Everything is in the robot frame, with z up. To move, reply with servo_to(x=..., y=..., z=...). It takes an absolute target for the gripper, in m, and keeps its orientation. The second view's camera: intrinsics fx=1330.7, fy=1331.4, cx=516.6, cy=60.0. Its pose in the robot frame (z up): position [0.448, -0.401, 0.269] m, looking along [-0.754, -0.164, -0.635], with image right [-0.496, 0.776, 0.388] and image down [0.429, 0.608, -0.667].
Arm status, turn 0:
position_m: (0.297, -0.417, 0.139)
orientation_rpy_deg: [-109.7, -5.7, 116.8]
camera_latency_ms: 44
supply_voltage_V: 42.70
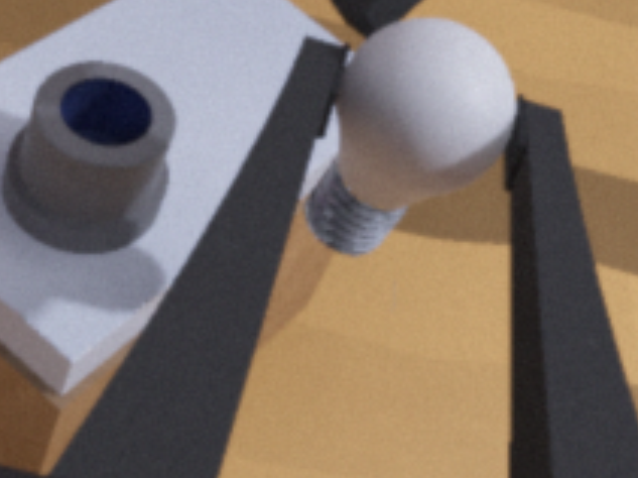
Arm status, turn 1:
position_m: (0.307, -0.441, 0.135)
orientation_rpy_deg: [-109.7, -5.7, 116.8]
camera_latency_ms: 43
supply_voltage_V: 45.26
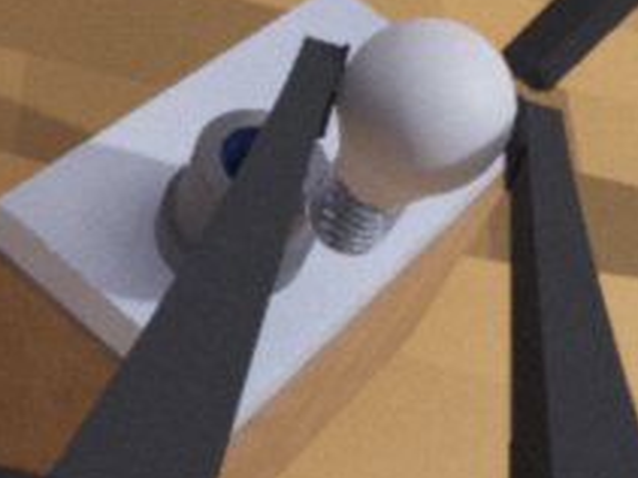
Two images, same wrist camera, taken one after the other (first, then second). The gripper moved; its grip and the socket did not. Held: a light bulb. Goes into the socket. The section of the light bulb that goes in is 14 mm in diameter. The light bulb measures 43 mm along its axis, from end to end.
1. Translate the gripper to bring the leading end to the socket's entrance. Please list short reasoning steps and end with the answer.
Now at (0.307, -0.441, 0.135)
Move by (-0.002, -0.018, -0.004)
x: 0.307 - 0.002 = 0.305
y: -0.441 - 0.018 = -0.459
z: 0.135 - 0.004 = 0.131
Final answer: servo_to(x=0.305, y=-0.459, z=0.131)

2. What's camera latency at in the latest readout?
43 ms

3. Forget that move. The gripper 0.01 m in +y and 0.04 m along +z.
servo_to(x=0.307, y=-0.431, z=0.175)

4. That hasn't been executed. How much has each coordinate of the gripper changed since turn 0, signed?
(0.010, -0.024, -0.004)
